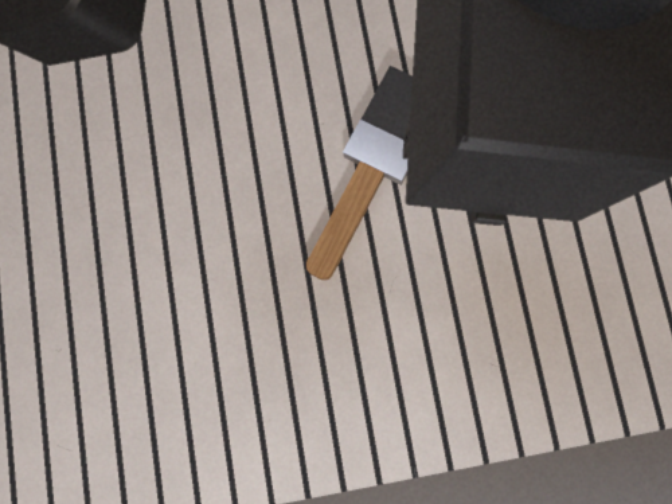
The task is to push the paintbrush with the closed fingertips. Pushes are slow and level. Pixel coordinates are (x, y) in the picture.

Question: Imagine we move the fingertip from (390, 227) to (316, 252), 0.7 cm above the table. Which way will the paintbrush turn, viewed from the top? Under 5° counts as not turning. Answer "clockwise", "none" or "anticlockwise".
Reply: clockwise
